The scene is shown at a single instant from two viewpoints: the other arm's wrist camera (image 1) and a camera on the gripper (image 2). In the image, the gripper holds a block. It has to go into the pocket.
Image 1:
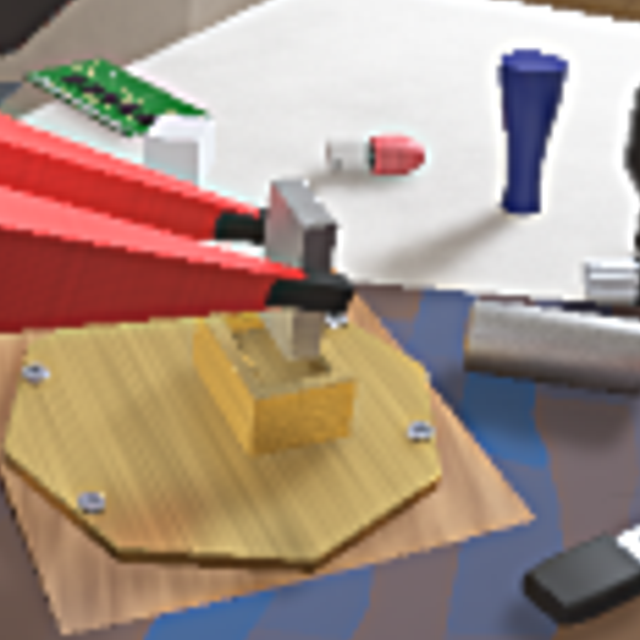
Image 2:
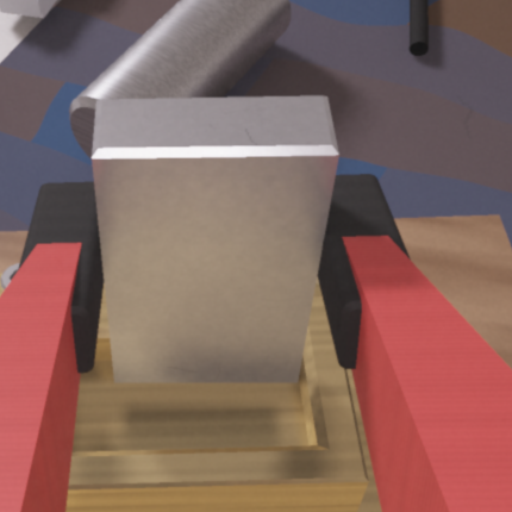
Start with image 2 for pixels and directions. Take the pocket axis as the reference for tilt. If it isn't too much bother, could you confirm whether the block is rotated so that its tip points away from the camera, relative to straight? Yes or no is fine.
No
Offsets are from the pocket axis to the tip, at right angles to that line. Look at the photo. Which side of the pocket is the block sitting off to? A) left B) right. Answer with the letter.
B
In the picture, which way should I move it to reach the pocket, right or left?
left
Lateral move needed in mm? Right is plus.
-2 mm
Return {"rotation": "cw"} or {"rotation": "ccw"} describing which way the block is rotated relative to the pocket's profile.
{"rotation": "cw"}
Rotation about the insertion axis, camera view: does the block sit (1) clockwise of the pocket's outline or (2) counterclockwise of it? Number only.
1
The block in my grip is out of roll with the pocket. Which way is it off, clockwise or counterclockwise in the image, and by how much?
Clockwise, by 1.9°.
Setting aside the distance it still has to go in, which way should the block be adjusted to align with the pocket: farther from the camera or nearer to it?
Nearer
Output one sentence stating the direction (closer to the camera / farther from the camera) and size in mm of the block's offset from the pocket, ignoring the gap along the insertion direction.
The block is 2 mm farther from the camera.
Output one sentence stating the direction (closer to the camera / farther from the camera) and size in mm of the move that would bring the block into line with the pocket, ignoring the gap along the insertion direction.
Move it 2 mm closer to the camera.
